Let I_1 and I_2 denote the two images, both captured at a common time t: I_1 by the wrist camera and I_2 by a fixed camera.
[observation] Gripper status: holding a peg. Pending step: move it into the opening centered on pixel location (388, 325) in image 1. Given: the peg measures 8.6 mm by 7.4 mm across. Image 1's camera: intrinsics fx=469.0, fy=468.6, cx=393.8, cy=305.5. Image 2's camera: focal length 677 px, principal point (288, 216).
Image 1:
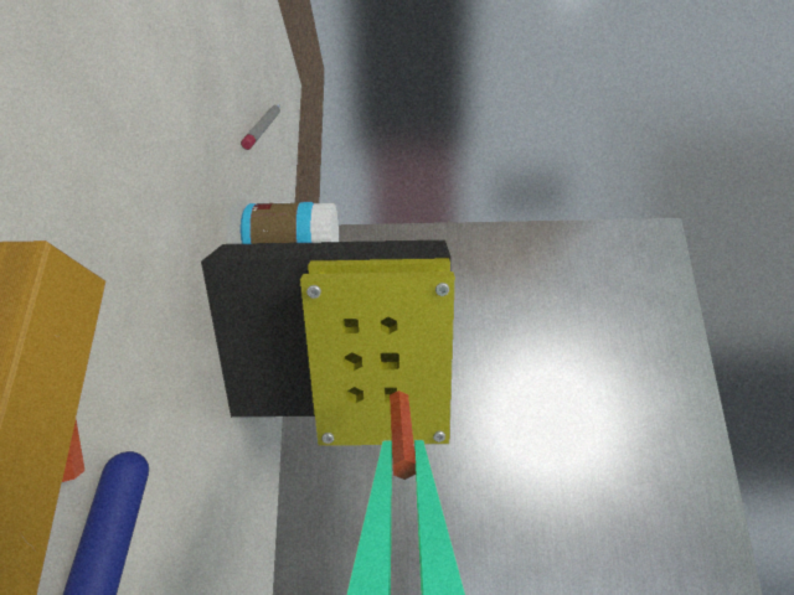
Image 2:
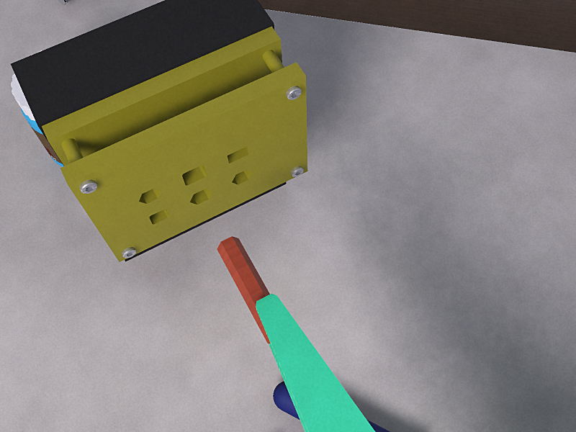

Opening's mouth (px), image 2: (150, 196)
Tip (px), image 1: (399, 399)
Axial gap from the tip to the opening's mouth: 33.7 mm
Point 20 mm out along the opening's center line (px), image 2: (171, 238)
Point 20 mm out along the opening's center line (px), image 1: (387, 346)
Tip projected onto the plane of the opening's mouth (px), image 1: (398, 357)
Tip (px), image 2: (227, 243)
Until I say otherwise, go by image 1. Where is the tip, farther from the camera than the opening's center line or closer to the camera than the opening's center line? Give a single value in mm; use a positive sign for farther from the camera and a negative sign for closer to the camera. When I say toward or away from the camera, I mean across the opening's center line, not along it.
16.5
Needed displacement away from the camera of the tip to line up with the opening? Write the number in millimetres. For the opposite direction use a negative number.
-16.5
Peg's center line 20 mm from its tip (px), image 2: (253, 289)
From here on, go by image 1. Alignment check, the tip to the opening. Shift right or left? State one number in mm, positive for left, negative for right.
4.9
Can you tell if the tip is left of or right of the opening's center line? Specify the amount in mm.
Right, 4.9 mm
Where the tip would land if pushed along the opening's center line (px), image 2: (188, 171)
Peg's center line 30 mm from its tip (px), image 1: (403, 450)
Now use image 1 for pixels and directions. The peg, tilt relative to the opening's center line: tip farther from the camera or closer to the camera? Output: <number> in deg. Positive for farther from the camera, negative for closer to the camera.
0
